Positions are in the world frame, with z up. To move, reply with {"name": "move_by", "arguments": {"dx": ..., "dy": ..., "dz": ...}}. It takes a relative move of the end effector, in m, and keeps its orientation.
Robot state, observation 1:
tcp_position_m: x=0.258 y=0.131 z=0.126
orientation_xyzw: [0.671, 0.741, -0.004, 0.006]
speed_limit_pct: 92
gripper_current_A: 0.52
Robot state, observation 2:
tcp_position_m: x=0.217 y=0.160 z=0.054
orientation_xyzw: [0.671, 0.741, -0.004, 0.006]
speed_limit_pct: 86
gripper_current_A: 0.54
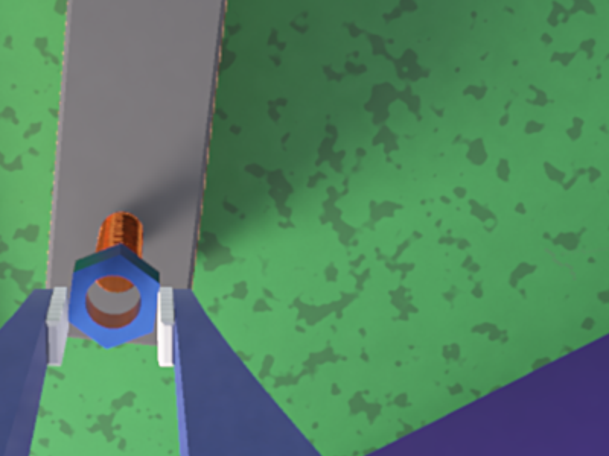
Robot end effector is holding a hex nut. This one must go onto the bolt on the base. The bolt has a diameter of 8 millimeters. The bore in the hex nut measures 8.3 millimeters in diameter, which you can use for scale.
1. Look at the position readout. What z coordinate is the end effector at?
0.054 m

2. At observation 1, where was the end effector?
x=0.258 y=0.131 z=0.126
